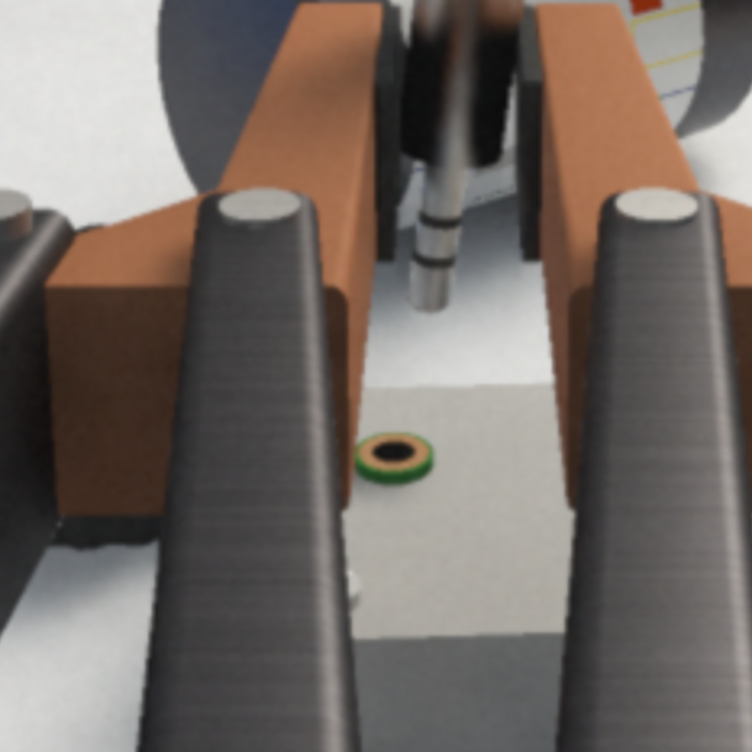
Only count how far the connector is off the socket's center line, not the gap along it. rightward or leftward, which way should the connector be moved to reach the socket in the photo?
leftward

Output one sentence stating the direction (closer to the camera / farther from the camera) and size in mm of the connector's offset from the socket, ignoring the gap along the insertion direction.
The connector is 18 mm closer to the camera.

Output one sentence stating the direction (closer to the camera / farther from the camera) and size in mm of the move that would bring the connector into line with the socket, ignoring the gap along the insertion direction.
Move it 18 mm farther from the camera.

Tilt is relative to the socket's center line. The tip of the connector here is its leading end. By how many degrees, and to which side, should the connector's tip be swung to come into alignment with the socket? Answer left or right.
7 degrees, right

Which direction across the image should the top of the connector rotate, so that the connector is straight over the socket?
Left

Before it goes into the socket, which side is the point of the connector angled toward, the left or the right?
It's angled toward the left.
